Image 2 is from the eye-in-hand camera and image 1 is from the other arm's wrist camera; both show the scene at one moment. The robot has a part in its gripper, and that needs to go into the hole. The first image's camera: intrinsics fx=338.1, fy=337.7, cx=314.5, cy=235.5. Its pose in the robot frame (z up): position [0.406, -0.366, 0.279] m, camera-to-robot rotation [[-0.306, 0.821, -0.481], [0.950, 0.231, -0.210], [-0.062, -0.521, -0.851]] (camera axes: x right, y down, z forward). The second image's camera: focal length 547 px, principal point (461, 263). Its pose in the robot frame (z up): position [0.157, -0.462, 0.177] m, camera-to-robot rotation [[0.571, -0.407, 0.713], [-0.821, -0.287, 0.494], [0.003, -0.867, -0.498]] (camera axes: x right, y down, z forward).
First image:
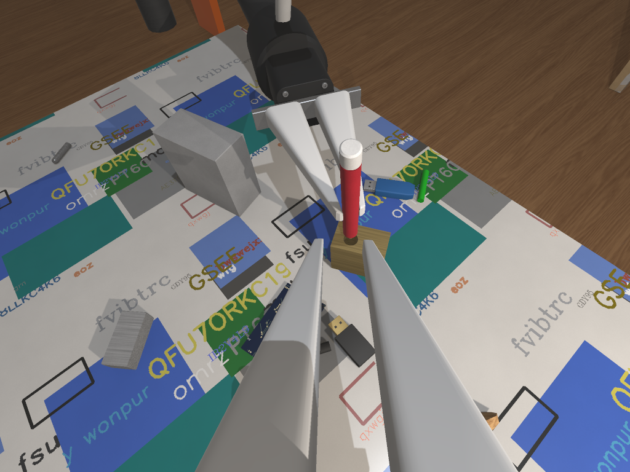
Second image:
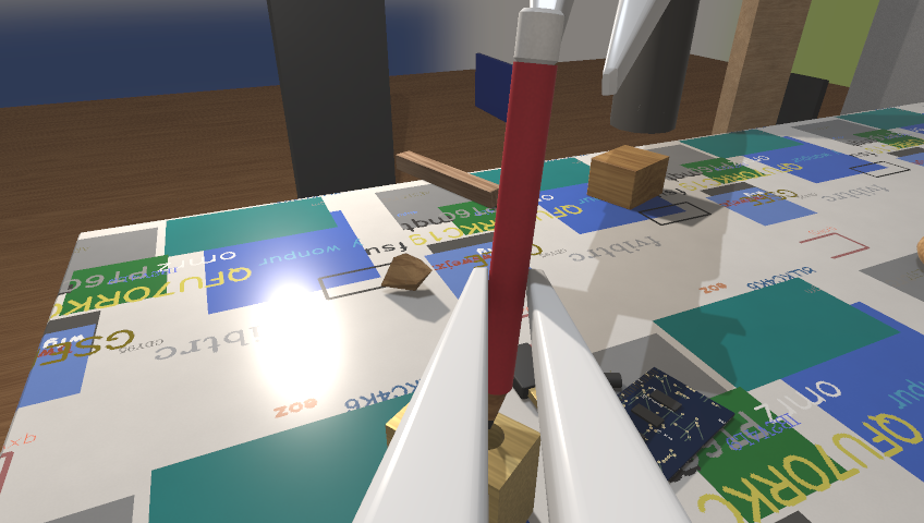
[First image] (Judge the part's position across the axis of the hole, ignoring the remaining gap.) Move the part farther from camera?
Yes
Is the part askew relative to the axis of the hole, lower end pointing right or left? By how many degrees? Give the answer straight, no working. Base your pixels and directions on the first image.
1° right
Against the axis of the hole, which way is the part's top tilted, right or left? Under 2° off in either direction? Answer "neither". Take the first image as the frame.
neither
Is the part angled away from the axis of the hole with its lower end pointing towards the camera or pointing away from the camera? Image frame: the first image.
Away
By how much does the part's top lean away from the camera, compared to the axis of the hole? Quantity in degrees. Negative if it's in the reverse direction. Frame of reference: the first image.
-10
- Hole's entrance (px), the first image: (350, 239)
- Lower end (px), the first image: (350, 238)
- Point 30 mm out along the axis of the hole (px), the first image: (351, 218)
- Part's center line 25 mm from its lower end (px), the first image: (350, 227)
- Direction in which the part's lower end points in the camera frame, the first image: [0.10, 0.36, 0.93]
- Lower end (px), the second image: (488, 428)
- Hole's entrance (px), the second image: (486, 435)
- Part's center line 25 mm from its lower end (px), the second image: (497, 361)
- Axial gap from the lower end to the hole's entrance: 2.4 mm
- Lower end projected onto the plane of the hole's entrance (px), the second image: (488, 433)
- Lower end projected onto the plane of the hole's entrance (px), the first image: (350, 240)
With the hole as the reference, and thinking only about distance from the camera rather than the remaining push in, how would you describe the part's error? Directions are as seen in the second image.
Further from the camera than the target
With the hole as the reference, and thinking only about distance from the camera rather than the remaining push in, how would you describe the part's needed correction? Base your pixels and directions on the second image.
Closer to the camera
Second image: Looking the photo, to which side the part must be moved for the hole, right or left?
Left
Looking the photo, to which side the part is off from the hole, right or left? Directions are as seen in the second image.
Right
